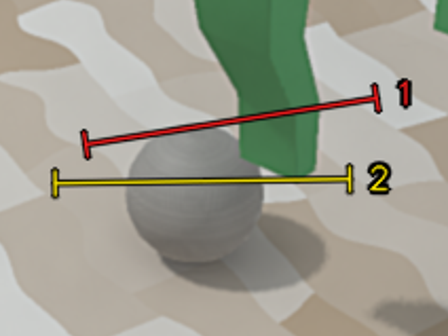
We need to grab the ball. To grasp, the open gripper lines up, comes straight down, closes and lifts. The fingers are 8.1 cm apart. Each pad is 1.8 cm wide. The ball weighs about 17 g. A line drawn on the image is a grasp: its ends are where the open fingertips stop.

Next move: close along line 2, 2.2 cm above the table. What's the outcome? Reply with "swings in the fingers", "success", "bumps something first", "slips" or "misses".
success
